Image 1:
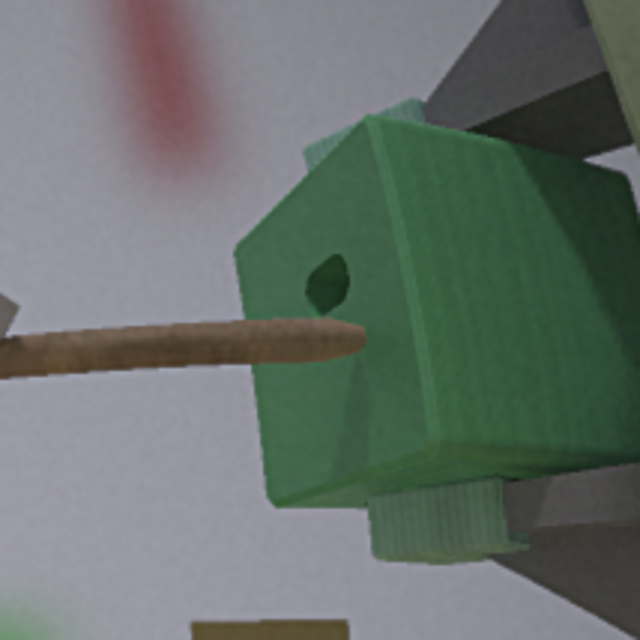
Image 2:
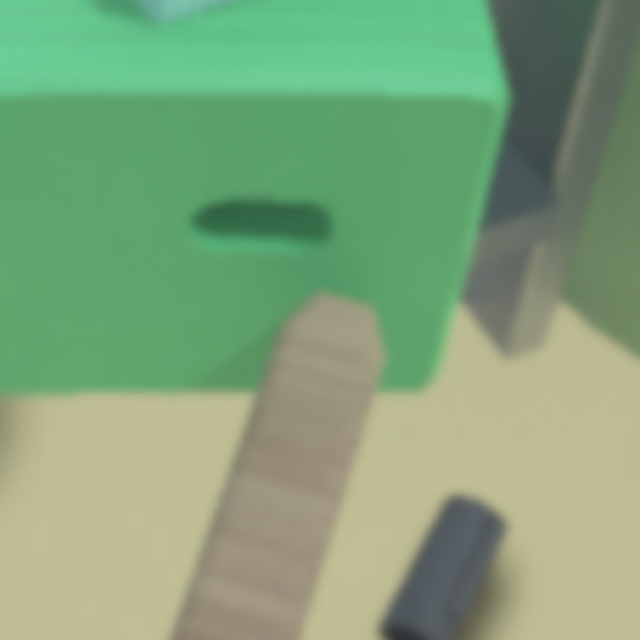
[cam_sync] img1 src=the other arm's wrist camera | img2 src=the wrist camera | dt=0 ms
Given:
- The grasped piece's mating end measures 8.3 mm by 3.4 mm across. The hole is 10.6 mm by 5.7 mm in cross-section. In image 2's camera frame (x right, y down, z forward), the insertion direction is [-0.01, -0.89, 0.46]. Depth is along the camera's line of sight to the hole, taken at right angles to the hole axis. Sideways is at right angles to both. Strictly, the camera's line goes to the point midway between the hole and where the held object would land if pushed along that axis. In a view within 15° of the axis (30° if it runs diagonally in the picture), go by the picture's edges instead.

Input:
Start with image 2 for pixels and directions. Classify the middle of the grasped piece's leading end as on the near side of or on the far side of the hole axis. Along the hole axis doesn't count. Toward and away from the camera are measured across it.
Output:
far side

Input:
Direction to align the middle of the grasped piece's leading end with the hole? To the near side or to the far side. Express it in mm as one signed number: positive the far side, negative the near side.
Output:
-9.0
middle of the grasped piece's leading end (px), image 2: (343, 307)

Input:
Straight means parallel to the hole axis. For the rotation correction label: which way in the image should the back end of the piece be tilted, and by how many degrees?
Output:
Right, 18°

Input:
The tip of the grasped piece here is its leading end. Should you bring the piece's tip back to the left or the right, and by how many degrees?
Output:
The left, 18°
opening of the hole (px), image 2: (261, 227)
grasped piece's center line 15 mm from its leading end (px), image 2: (293, 462)
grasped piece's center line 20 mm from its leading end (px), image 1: (174, 346)

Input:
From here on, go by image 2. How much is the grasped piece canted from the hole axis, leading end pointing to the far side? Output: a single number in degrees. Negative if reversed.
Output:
3

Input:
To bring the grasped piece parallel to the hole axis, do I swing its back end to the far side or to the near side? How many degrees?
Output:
3 deg to the far side
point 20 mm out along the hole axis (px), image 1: (161, 276)
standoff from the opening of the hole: 0.9 mm
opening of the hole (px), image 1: (326, 286)
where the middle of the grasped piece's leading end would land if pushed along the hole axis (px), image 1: (367, 340)

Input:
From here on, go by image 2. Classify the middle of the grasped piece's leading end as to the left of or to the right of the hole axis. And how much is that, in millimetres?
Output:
5.6 mm right

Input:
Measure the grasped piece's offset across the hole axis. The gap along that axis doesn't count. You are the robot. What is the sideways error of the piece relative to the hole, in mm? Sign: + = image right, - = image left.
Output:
+5.6 mm
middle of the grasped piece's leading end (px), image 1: (360, 340)
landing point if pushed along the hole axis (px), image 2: (342, 297)

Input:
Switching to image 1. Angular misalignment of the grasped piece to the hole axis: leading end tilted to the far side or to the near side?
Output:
near side

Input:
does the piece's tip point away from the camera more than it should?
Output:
no

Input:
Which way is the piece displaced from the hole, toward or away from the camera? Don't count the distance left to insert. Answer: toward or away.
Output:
toward

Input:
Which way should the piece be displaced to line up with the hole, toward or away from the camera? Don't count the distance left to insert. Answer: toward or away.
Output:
away

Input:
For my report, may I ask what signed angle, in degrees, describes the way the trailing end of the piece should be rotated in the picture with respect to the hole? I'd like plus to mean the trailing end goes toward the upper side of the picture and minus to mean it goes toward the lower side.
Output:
+5°

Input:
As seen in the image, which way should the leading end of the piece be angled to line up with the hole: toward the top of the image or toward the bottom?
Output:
bottom
